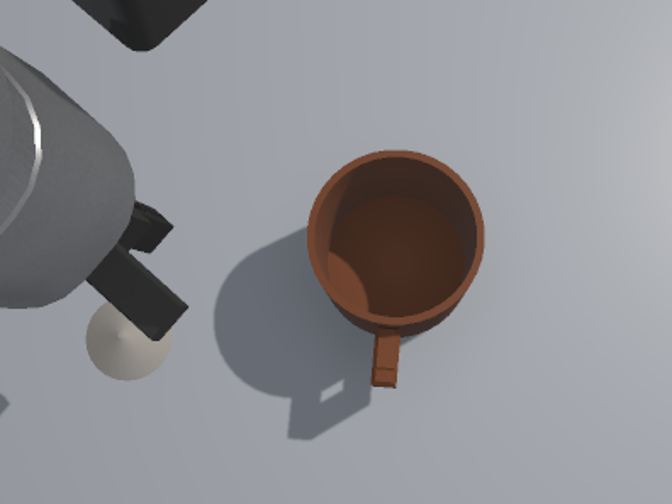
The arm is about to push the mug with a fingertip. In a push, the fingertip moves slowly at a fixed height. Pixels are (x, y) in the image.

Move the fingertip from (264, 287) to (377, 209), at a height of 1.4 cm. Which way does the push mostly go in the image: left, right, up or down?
right

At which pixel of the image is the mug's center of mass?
(394, 264)

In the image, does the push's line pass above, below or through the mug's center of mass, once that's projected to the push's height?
Above it

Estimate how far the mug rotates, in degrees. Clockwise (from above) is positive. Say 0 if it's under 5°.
42
